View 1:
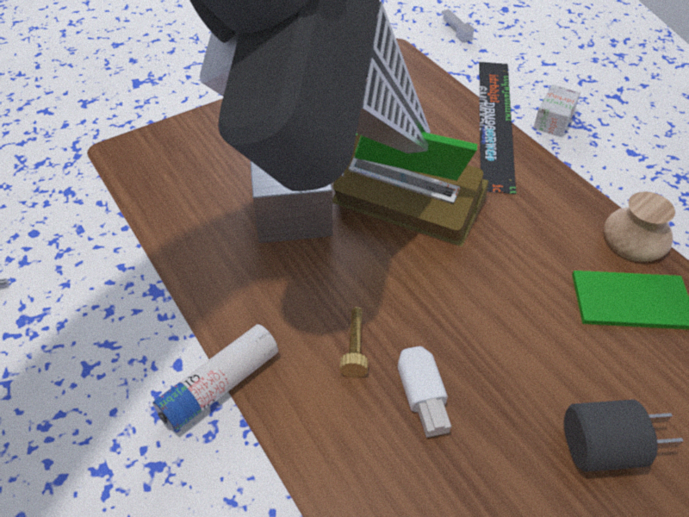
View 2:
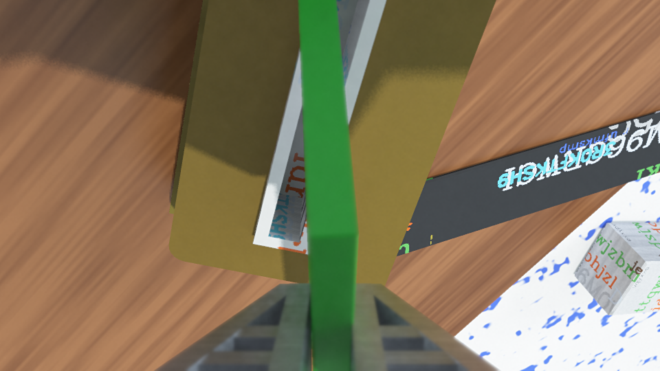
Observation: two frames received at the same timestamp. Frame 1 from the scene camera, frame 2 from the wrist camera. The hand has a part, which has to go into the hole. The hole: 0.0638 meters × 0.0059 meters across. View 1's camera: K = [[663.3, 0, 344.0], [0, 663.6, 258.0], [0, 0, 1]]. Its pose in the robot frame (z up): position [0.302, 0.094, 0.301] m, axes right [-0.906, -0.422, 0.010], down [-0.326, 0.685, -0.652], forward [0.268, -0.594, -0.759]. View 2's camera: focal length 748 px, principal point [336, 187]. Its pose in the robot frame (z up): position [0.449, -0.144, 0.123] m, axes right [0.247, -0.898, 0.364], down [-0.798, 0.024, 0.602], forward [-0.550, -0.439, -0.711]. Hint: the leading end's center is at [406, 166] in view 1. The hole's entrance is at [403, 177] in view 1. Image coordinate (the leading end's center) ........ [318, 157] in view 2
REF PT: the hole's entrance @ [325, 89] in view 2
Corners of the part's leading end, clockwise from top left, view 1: [355, 152], [457, 175], [456, 181], [354, 158]
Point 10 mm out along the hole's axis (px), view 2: [324, 119]
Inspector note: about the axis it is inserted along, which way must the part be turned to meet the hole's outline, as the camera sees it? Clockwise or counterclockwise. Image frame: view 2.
clockwise
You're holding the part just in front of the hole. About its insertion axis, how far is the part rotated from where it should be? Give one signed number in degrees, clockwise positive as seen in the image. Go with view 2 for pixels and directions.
-14°
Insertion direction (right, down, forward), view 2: [0.00, -0.57, 0.82]
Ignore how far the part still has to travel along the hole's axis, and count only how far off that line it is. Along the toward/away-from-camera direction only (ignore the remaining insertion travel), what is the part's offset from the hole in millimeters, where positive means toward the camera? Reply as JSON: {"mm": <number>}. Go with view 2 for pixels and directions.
{"mm": -3.1}
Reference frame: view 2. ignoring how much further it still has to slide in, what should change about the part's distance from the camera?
make it closer
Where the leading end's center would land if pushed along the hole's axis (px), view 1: [407, 179]
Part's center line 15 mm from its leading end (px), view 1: [412, 153]
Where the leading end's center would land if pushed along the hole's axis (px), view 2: [320, 106]
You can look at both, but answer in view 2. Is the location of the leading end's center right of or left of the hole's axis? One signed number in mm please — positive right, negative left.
-0.7
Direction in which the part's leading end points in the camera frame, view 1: [-0.15, 0.36, 0.92]
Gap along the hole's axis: 15.8 mm
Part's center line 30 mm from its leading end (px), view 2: [329, 344]
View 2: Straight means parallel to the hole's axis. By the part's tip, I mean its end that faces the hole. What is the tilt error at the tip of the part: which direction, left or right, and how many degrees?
Left, 4°
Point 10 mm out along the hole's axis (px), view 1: [401, 169]
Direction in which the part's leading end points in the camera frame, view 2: [-0.06, -0.78, 0.62]
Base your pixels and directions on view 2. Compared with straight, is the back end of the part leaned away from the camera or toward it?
Away from the camera
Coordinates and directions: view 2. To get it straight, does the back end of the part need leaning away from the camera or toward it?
Toward the camera
